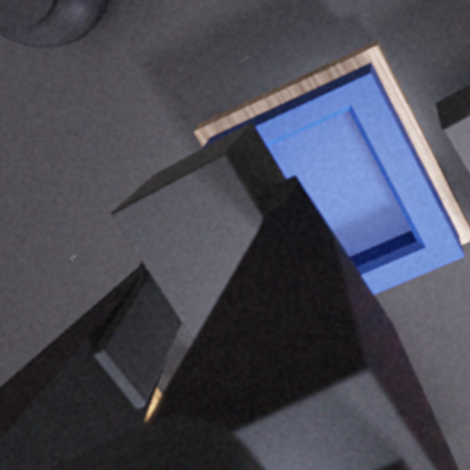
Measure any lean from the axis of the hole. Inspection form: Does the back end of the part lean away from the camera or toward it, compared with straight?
The back end leans 3.9° toward the camera.

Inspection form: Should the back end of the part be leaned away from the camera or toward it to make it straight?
The back end should be leaned 3.9° away from the camera.

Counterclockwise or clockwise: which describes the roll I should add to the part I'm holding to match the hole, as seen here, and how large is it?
Clockwise, 3.3°.

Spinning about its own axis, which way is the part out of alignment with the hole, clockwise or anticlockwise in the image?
It's out anticlockwise.

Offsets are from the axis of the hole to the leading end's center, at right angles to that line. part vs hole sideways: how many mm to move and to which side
20.3 mm, right

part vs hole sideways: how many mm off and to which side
20.3 mm, left

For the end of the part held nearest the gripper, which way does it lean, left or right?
left

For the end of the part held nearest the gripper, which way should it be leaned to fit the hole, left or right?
right

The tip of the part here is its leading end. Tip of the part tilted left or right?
Right

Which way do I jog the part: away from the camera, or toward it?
away

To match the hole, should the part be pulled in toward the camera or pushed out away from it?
Pushed out

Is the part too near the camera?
Yes
